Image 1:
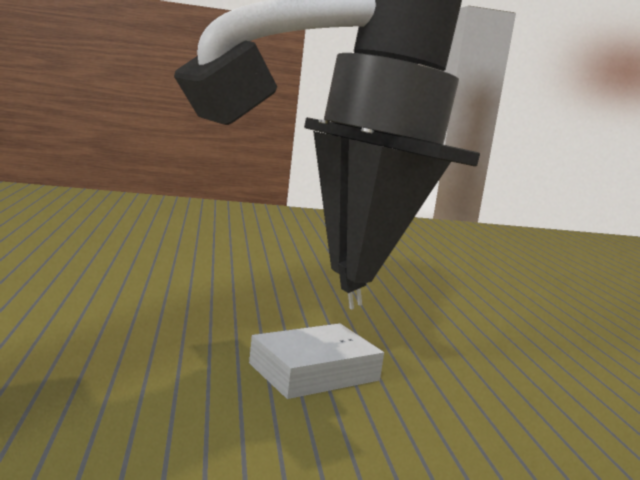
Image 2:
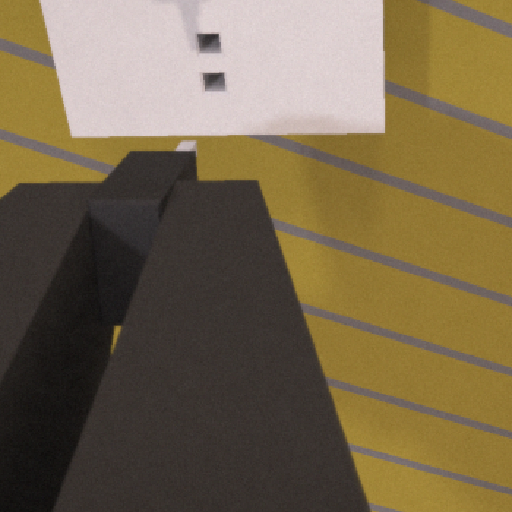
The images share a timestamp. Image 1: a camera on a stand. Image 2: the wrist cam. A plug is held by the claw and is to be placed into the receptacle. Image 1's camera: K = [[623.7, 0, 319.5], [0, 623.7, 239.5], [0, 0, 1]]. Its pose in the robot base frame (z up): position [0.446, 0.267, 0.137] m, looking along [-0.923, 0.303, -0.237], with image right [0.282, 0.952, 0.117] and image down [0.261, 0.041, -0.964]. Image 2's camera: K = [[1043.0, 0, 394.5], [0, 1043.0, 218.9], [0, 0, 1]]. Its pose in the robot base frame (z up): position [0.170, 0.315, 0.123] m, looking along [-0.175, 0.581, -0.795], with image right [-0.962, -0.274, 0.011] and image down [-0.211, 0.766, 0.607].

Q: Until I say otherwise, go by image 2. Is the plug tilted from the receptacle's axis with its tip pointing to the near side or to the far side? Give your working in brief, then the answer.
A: Tip at [191, 171]
20 mm back along its center line: [145, 241]
If it were straight, that would be at [159, 299]
The difference has a component of 46.6 px to the near side
At about 8.55 px/mm, that's 46.6 / 8.55 = 5.5 mm
Its back end leans asin(5.5 / 20) = 16° that way, so its tip points to the far side
=> far side
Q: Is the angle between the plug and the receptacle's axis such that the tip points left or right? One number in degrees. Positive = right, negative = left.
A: 7
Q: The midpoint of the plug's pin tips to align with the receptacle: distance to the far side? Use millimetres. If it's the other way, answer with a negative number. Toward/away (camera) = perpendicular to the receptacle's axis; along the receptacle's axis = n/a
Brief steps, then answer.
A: Image 2: tip at [191, 171], receptacle at [211, 64]
Image 1: tip at [356, 306], receptacle at [346, 340]
Let g be the gap along the axis, d the offset away from image 2's camera, and s the offset to the right in image 2
s ≈ 0.8 mm
In image 2 it looks 11.3 mm out along the axis: 0.5 g + 0.86 d - 0.01 s = 11.3
In image 1 it looks 17.1 mm out along the axis: 0.92 g + 0.13 d + 0.36 s = 17.1
Solving: g = 17.9 mm, d = 2.8 mm
=> -2.8
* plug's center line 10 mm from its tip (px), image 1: [354, 289]
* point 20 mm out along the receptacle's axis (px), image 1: [351, 302]
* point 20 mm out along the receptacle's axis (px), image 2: [186, 161]
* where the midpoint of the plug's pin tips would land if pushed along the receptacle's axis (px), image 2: [213, 85]
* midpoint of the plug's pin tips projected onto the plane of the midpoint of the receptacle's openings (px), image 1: [351, 339]
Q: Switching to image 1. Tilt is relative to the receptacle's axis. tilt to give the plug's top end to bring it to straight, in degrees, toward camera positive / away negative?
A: -12°
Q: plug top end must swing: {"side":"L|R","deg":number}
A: {"side":"R","deg":13}
